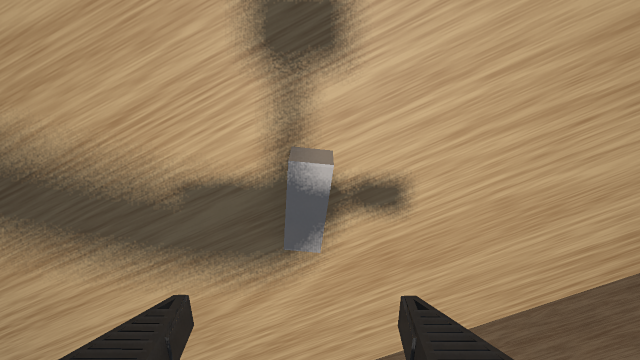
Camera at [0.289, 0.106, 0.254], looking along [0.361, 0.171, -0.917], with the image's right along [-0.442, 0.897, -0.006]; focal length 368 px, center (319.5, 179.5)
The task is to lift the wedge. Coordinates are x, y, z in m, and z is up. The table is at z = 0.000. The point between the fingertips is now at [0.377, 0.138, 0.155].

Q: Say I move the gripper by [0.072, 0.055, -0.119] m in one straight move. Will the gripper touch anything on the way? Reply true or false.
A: false

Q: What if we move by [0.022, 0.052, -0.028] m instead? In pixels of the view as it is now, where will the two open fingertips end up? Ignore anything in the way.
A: [305, 338] and [461, 339]

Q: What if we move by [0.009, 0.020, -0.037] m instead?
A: [254, 280] and [411, 281]

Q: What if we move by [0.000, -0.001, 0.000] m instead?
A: [189, 309] and [396, 310]
